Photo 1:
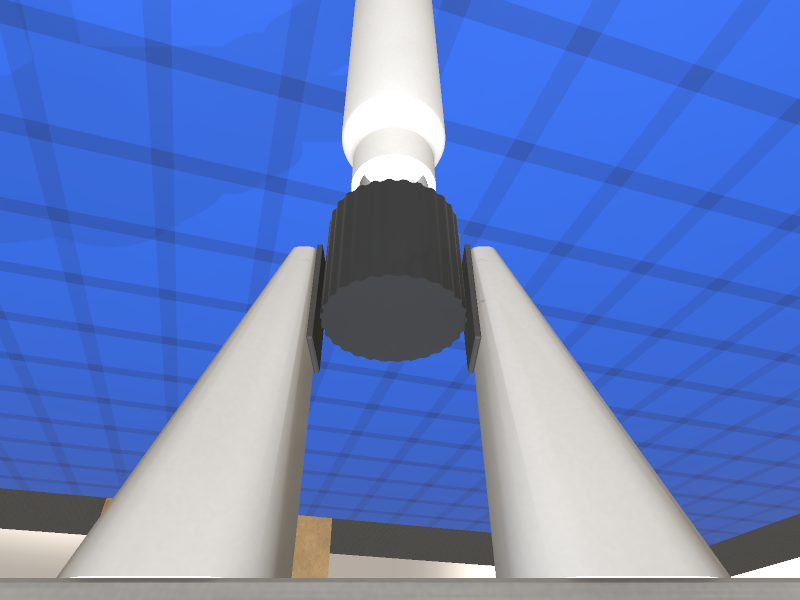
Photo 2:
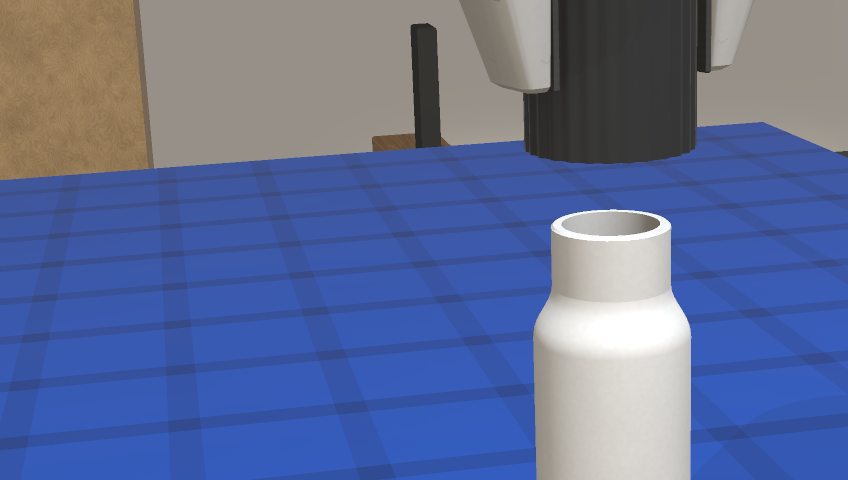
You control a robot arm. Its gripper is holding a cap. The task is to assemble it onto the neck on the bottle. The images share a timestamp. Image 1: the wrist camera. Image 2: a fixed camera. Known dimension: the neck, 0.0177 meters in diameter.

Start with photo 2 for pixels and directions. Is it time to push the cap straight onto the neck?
Yes. It's lined up and straight, so push it straight on.
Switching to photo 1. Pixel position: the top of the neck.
(393, 190)
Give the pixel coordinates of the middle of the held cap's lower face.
(393, 229)
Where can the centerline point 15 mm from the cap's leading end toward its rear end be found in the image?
(393, 288)
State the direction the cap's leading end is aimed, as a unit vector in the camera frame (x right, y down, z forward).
[0.00, -0.78, 0.62]
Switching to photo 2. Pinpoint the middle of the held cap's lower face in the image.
(609, 146)
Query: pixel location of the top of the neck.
(610, 223)
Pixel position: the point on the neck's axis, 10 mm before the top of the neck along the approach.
(609, 157)
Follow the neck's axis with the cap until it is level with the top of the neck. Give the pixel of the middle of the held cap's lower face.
(610, 223)
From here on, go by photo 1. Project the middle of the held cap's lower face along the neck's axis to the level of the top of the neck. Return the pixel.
(393, 190)
